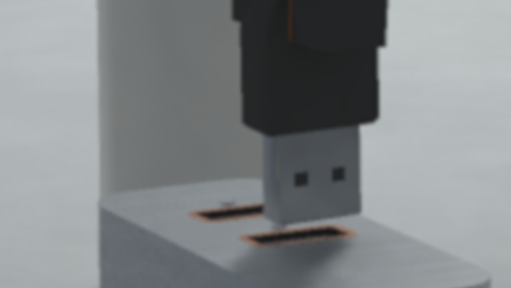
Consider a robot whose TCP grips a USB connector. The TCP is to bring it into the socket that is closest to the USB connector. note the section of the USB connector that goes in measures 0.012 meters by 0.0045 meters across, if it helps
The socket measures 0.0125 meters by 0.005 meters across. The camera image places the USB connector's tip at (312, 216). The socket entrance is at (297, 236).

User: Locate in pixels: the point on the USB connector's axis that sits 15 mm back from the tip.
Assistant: (310, 101)
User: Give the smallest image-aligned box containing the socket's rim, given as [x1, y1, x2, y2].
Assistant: [245, 226, 350, 245]
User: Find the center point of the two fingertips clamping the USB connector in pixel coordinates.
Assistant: (307, 33)
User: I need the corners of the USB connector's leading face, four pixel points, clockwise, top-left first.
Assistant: (262, 218), (346, 206), (362, 214), (278, 226)
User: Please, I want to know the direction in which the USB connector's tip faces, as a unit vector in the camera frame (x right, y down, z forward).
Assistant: [0.03, 0.99, 0.15]
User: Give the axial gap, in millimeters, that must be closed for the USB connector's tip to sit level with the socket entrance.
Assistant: 2.6 mm
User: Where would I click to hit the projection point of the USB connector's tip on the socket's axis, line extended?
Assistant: (297, 216)
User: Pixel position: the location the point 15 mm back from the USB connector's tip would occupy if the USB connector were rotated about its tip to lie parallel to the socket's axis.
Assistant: (311, 100)
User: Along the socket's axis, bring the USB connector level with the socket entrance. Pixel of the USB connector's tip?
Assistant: (312, 236)
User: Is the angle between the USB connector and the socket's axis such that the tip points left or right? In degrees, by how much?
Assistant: 1° right
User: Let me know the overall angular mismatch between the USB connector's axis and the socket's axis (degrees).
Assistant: 2
